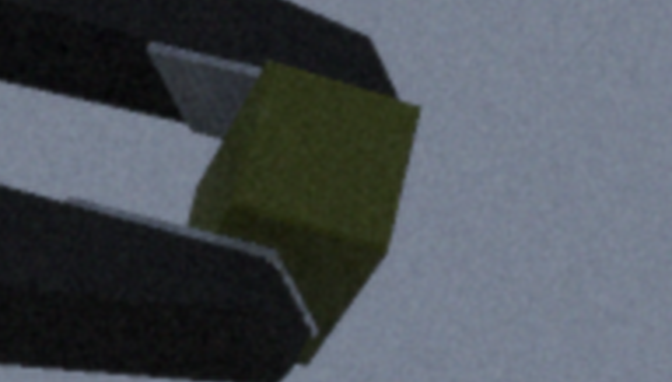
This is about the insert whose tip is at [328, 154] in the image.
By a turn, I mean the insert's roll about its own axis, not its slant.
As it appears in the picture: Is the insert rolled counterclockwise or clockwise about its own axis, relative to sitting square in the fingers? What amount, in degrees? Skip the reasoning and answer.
12 deg counterclockwise

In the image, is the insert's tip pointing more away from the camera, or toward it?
Toward

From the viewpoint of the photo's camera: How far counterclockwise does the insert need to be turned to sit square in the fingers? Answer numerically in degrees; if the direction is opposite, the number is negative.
-12

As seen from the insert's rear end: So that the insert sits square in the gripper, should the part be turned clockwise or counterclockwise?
Counterclockwise
